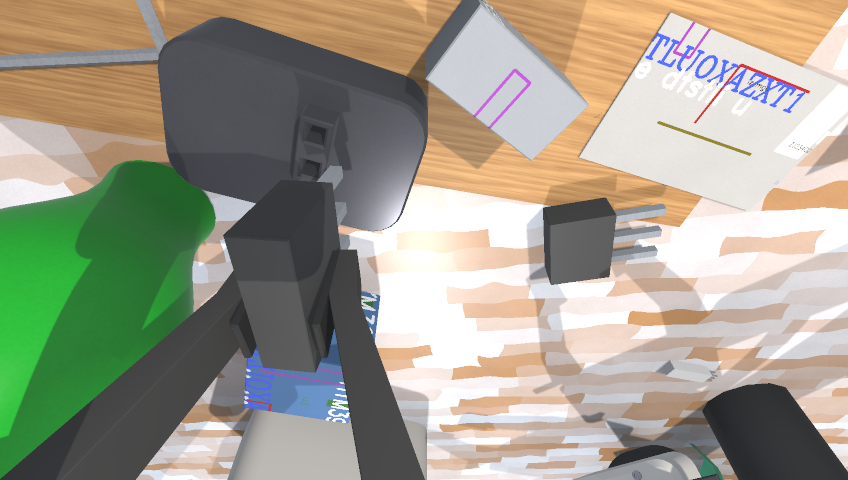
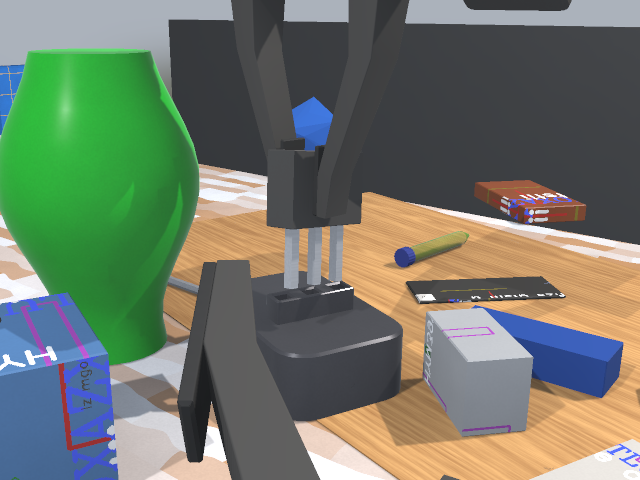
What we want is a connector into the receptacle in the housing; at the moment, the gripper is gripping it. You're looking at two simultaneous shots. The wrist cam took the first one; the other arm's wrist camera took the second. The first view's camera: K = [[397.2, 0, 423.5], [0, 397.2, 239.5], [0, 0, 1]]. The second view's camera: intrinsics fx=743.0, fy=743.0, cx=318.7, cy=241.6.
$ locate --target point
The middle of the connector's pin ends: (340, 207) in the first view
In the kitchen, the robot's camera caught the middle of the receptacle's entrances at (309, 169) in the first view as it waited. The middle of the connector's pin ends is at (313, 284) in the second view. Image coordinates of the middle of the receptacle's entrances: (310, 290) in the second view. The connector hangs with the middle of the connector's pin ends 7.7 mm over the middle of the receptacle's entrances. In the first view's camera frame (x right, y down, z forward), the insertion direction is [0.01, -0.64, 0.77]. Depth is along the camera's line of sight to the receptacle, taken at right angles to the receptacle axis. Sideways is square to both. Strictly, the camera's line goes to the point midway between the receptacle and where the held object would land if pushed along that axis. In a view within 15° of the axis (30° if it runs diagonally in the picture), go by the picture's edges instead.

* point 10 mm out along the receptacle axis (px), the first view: (301, 186)
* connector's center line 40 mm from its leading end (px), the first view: (290, 285)
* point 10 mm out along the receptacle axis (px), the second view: (311, 266)
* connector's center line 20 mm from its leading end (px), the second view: (315, 230)
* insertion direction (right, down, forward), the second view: [-0.01, 0.96, 0.29]
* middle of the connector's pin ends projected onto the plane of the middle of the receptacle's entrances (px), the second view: (313, 303)
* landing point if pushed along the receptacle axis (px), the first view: (344, 193)
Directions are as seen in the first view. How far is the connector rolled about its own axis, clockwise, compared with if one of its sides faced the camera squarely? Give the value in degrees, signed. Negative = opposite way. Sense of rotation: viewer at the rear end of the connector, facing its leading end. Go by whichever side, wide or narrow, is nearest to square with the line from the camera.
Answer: -34
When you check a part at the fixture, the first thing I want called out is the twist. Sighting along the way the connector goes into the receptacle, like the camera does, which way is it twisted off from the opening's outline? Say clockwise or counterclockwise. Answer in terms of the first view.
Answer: counterclockwise
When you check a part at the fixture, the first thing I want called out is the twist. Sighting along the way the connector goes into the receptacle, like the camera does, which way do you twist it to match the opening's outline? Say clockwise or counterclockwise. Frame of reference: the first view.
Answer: clockwise
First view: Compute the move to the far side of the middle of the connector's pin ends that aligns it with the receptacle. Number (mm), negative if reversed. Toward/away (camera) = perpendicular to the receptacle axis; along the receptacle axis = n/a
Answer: -3.9
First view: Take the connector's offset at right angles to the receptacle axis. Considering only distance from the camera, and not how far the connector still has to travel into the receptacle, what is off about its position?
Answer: It is too far from the camera
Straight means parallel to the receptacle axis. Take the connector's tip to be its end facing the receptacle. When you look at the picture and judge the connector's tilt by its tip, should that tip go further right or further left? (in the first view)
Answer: The tip should go further left.
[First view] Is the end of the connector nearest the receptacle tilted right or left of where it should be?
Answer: right
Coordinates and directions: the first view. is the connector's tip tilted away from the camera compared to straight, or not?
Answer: yes
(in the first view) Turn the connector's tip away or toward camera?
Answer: toward
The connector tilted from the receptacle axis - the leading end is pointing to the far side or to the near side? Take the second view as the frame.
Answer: near side
